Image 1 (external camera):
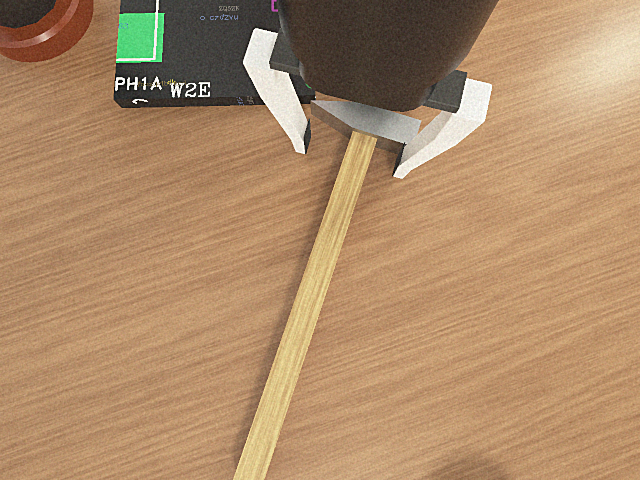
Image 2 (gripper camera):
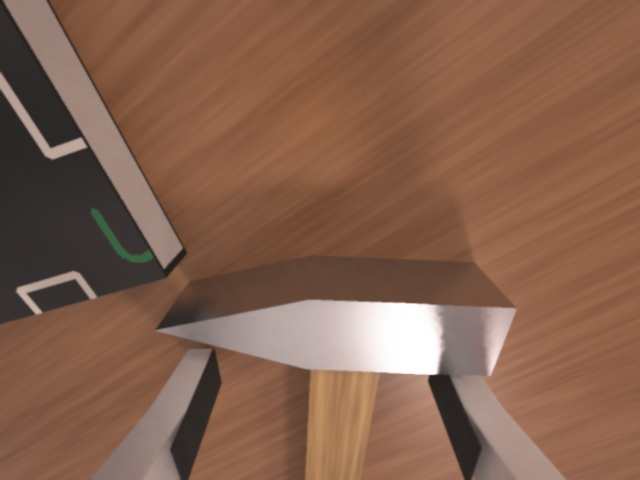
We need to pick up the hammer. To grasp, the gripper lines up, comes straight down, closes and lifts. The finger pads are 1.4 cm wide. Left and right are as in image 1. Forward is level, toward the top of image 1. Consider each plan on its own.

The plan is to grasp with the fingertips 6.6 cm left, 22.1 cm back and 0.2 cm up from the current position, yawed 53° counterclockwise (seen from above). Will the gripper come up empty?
Yes

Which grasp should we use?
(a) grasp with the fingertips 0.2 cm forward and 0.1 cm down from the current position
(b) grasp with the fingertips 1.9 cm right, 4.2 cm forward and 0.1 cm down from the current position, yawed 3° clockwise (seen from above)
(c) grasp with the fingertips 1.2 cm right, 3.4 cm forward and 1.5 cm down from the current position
(a)

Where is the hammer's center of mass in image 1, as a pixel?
[362, 154]

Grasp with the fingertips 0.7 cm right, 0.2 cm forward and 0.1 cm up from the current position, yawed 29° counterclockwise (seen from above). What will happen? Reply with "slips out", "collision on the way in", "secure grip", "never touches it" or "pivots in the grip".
collision on the way in

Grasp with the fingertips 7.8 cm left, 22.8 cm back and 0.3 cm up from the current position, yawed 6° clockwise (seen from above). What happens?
The fingers miss it, and close on air.

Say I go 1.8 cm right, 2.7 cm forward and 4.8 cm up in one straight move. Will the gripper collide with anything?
Yes.
